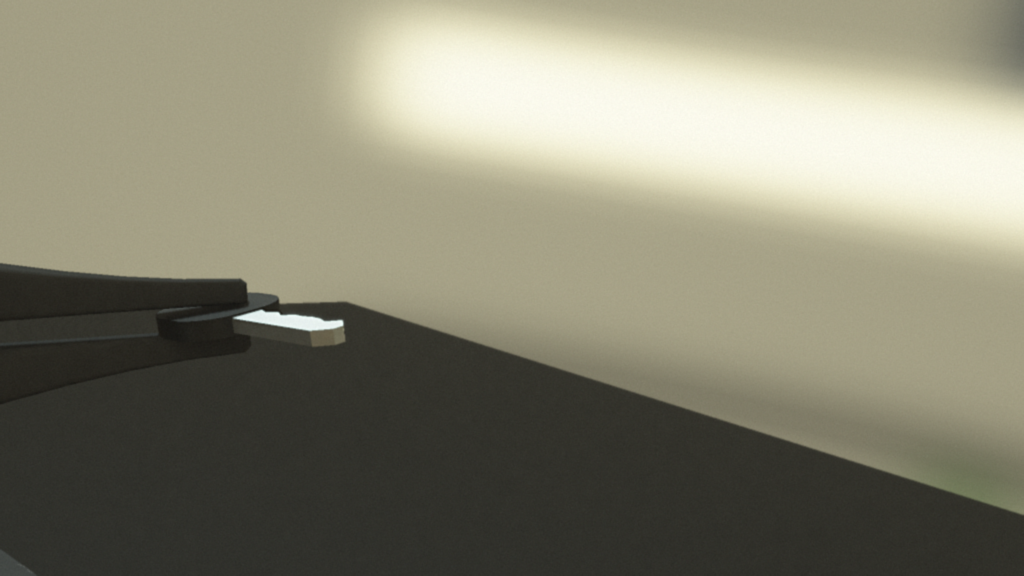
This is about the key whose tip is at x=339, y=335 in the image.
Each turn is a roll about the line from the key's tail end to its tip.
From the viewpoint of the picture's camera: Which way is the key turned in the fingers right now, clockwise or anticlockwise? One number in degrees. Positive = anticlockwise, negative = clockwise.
6
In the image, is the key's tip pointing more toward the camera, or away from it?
Toward
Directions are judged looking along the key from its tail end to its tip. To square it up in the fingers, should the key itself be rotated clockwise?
No
